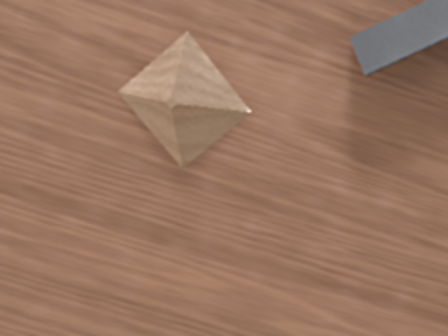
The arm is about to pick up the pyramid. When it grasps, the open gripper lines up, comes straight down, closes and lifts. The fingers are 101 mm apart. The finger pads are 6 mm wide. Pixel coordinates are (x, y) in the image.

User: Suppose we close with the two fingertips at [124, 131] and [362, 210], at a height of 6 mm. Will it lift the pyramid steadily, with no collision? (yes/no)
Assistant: no
